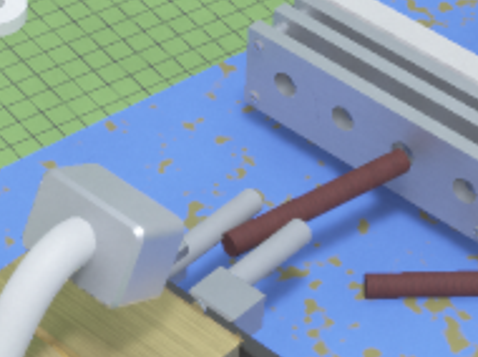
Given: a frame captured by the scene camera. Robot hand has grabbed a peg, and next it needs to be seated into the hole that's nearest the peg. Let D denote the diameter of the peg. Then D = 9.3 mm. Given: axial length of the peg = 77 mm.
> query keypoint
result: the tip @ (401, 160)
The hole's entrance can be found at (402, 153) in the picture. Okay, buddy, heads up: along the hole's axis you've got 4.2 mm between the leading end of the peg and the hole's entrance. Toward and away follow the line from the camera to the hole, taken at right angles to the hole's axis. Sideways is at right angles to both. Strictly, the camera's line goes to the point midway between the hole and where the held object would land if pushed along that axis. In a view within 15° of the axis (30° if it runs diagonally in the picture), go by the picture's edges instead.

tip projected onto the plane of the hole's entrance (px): (408, 155)
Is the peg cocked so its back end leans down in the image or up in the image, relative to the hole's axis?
up
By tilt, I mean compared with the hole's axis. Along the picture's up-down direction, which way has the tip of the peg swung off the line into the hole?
Downward
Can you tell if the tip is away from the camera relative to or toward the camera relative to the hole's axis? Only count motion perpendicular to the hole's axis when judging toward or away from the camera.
toward
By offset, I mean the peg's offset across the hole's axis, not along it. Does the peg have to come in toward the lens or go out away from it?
out
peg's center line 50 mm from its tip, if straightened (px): (311, 231)
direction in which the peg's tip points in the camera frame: [0.81, -0.41, 0.42]
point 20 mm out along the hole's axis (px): (367, 181)
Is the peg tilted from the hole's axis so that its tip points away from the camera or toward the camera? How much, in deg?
toward, 6 deg
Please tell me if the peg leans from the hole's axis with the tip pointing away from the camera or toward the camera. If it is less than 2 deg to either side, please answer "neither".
toward
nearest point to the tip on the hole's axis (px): (395, 159)
